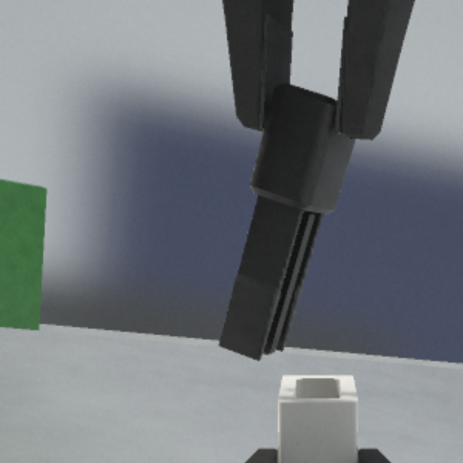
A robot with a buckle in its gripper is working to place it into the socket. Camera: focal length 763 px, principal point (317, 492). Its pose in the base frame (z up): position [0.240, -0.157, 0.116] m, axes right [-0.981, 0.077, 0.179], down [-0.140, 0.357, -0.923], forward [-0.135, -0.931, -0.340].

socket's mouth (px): (317, 387)
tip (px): (252, 348)
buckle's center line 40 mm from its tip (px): (317, 115)
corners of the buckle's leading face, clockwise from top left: (217, 345), (247, 337), (283, 350), (258, 361)
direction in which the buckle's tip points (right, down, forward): [-0.30, 0.88, 0.36]
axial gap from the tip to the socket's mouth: 9 mm
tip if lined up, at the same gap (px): (317, 343)
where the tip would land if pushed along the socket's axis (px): (253, 394)
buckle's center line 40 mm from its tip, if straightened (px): (245, 104)

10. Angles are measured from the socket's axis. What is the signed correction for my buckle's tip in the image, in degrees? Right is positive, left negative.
17.2°

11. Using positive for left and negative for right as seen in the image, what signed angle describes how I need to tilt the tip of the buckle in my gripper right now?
-17.2°

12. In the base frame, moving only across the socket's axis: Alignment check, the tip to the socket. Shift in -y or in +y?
-y

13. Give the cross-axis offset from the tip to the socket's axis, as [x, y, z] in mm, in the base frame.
[-12.2, -4.5, 2.1]

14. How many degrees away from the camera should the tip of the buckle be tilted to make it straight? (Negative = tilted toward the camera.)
-2.7°

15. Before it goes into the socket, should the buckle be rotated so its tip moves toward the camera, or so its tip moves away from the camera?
It should be rotated so its tip moves toward the camera.

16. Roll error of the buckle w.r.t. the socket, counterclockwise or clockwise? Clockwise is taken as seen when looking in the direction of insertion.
clockwise

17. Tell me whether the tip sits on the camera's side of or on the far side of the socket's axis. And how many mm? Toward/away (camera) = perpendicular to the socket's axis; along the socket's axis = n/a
camera's side, 5 mm

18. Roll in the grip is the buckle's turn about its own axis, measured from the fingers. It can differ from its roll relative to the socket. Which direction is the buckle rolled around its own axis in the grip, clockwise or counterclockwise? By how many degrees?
counterclockwise, 0.3°

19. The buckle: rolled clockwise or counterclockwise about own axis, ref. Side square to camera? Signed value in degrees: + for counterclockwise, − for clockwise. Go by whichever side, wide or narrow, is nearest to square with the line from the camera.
-16.8
